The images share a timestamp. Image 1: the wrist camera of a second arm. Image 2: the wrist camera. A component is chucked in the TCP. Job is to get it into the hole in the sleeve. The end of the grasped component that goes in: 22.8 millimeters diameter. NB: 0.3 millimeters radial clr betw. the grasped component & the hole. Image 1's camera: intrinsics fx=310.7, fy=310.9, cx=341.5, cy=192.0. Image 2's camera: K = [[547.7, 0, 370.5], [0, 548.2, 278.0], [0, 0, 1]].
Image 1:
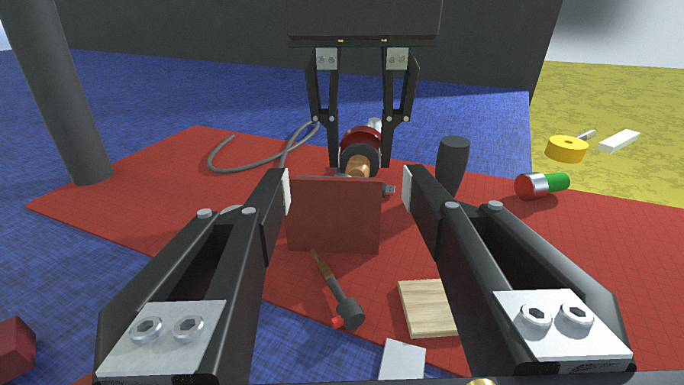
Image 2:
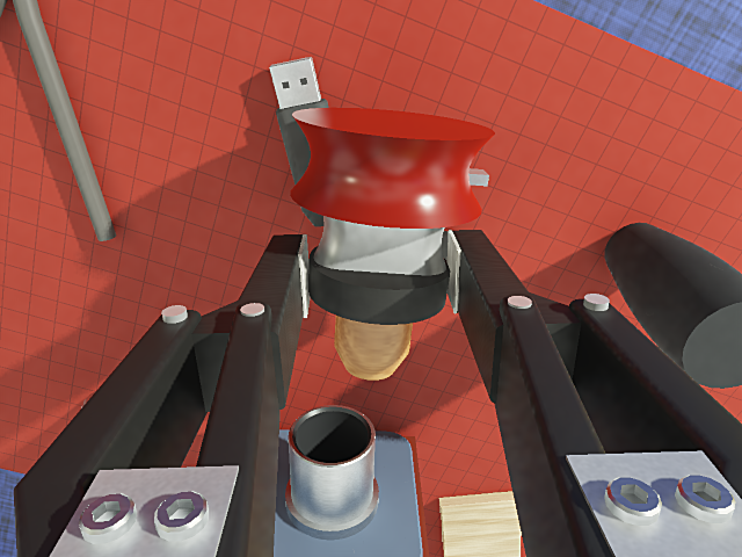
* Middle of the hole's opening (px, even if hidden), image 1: (341, 187)
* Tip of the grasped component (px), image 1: (356, 176)
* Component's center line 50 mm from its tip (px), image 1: (361, 155)
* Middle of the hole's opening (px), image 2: (332, 433)
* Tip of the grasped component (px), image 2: (369, 365)
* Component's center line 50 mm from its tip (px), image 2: (385, 208)
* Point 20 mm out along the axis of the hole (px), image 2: (331, 383)
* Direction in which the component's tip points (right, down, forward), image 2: [-0.08, 0.92, 0.39]
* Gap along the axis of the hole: 24.2 mm
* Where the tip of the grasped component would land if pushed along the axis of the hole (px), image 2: (367, 425)
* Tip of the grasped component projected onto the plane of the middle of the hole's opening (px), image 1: (355, 191)
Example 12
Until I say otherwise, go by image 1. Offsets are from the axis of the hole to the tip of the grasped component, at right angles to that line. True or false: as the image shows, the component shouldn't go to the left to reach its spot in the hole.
False
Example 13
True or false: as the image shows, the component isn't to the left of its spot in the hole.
True
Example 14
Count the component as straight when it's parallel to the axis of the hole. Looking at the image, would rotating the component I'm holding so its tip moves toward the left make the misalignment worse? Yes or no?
Yes
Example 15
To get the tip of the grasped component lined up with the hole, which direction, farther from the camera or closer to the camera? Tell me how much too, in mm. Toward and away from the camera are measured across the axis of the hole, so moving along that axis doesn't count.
Closer, 2.2 mm
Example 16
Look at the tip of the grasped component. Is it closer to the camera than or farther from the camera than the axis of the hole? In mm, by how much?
Farther, 2.2 mm
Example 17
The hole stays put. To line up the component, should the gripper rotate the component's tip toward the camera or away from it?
Rotate the tip 3.8° away from the camera.
